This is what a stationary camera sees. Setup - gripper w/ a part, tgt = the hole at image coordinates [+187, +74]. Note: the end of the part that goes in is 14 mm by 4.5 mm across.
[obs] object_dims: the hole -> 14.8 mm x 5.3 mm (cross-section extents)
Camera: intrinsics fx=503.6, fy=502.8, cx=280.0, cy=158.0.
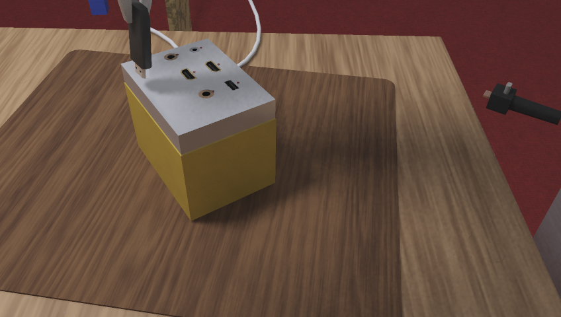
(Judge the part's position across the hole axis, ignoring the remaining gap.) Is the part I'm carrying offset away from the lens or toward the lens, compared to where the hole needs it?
It's offset toward the lens.

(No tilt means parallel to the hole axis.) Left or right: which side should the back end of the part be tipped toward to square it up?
Left

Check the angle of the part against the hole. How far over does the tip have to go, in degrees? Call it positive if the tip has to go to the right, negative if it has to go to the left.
+7°

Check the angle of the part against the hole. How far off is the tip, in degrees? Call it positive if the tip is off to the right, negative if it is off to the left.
-7°

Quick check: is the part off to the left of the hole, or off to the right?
It's off to the left.

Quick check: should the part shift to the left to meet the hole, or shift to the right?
It should shift to the right.

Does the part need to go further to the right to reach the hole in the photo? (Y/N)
Y
